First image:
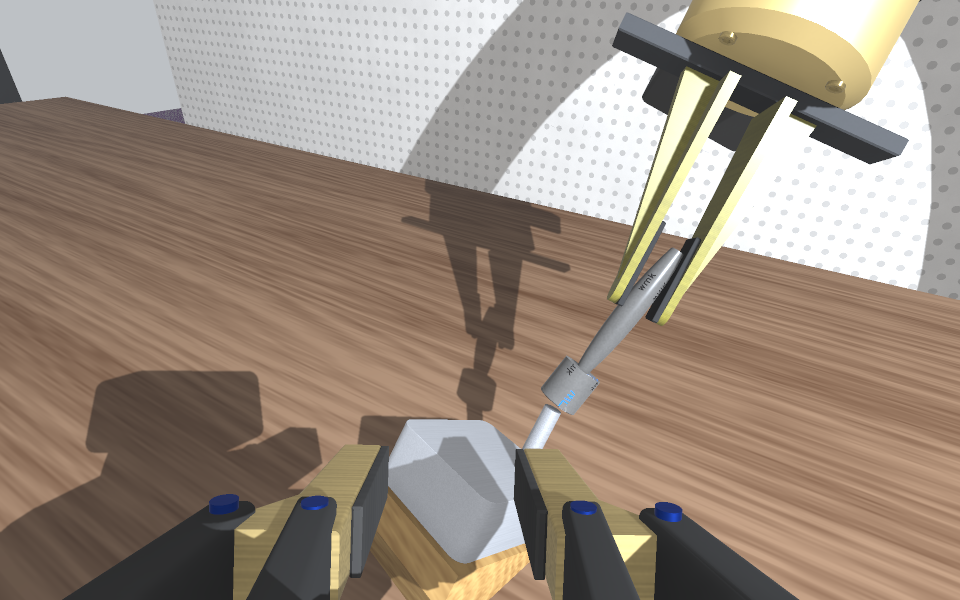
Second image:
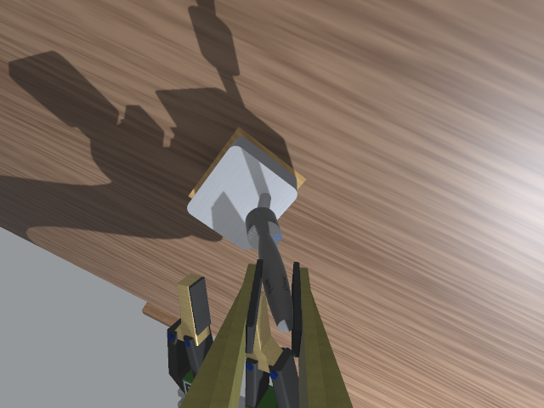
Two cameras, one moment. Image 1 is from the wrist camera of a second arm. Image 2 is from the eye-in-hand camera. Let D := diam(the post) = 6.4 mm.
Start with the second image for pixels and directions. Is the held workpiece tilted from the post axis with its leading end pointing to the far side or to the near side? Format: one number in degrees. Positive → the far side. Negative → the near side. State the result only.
2.2
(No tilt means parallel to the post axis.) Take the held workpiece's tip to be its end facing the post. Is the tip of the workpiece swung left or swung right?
It's swung left.
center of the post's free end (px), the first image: (553, 408)
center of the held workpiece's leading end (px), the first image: (556, 401)
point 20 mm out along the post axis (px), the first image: (579, 359)
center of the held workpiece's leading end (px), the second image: (260, 221)
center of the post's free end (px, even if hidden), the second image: (261, 218)
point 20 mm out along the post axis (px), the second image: (257, 239)
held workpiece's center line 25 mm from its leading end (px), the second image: (267, 249)
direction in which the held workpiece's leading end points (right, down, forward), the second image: [-0.14, -0.40, 0.91]
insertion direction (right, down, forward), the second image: [0.05, -0.41, 0.91]
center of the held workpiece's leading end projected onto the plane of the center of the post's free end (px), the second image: (261, 218)
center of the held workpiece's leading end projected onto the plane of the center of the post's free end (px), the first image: (553, 408)
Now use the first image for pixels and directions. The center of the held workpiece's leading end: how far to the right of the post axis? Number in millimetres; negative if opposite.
0.0
